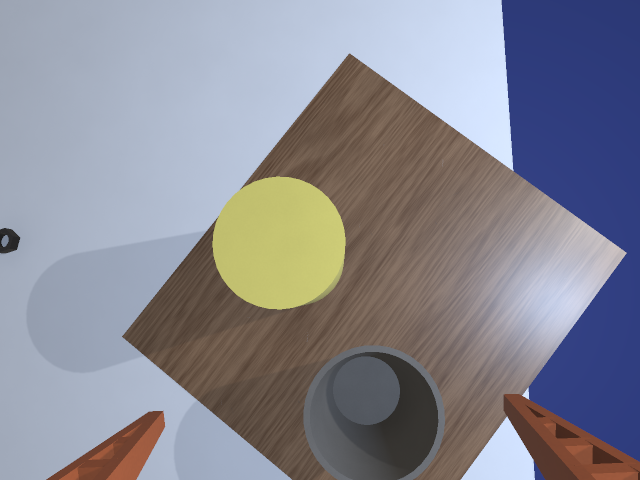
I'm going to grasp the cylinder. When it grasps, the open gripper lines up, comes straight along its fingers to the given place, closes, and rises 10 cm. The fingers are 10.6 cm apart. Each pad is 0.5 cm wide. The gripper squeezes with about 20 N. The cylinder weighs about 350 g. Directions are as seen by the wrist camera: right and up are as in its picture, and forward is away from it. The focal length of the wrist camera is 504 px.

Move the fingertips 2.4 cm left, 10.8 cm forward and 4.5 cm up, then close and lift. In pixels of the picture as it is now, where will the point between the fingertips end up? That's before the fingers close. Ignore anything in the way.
(280, 256)

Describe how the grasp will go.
It's held firmly, and lifts cleanly.
